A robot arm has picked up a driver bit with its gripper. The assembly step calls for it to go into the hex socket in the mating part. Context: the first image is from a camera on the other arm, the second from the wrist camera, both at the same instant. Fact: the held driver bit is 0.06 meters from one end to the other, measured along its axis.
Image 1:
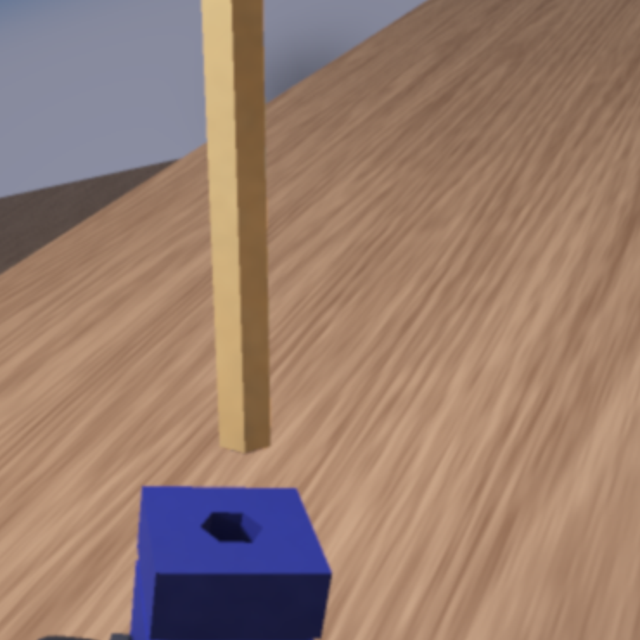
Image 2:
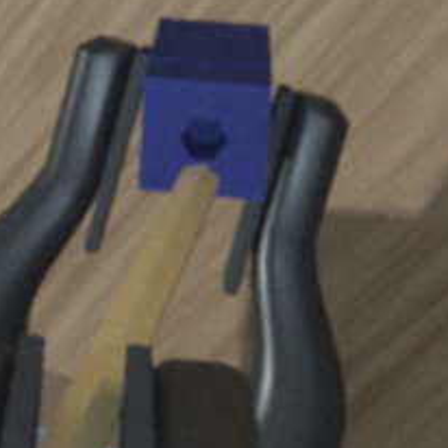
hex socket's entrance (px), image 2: (204, 139)

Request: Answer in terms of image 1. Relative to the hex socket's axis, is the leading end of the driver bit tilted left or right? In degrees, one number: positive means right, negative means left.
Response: 8

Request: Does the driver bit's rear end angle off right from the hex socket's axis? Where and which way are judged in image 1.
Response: no

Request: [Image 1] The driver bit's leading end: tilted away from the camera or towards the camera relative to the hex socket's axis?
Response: away

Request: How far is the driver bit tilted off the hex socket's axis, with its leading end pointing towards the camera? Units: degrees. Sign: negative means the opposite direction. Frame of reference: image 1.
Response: -2
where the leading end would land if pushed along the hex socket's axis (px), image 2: (202, 152)
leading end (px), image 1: (245, 442)
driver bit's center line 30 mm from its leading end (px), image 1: (234, 73)
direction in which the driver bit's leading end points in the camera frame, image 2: [0.27, -0.25, 0.93]

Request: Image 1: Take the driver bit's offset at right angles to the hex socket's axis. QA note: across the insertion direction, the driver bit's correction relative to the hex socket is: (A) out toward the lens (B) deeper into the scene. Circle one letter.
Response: B

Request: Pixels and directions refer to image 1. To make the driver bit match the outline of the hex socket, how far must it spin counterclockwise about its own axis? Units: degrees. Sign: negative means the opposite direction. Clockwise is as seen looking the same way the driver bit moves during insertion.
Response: -19
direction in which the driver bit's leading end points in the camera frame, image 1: [0.05, 0.90, 0.43]
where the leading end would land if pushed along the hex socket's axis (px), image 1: (233, 537)
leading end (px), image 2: (199, 182)
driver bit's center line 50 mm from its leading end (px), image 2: (84, 424)
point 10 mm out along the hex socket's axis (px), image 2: (201, 170)
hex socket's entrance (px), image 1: (231, 527)
